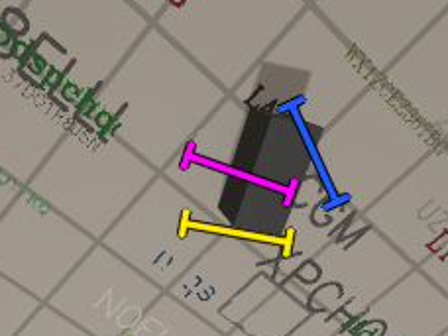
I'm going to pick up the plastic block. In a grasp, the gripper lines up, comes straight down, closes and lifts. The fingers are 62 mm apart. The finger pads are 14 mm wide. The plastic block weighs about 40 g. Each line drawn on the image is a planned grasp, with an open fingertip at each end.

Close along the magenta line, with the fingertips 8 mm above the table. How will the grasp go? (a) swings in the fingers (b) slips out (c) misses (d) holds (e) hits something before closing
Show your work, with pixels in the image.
Open fingertips: (187, 155) and (290, 192)
Way in: clear.
The fingers overlap it by 23 mm from their tips.
Width at the pads: 25 mm
Once gripped, the pads press on it head-on.
Weight: about 40 g
Center of mass: (265, 171), 7 mm horizontally from the middle of where it's gripped
The pads can hold that.
Answer: d
